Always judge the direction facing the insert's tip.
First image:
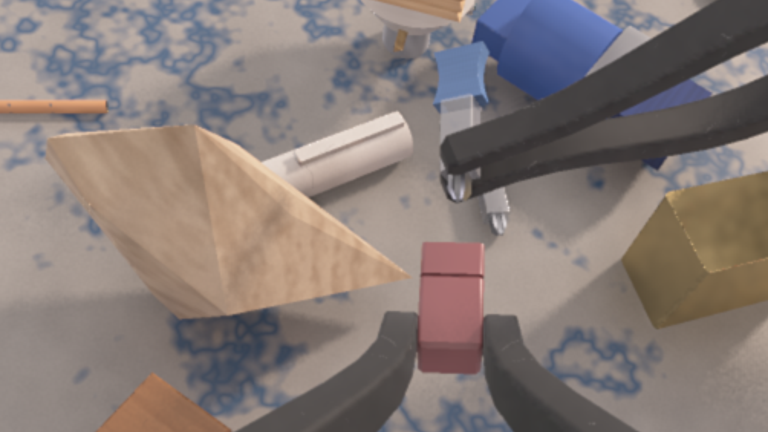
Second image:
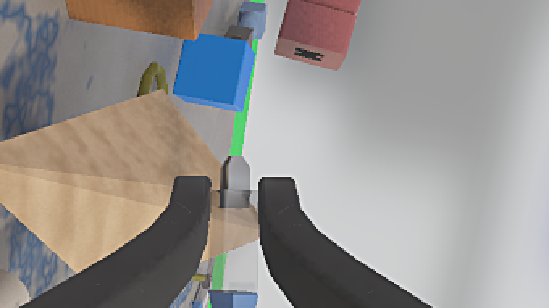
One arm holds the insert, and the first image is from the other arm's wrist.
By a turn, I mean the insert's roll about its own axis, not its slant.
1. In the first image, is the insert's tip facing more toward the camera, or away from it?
Toward

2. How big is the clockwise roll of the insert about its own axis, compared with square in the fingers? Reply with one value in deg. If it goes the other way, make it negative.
-22

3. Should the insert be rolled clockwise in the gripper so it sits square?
Yes
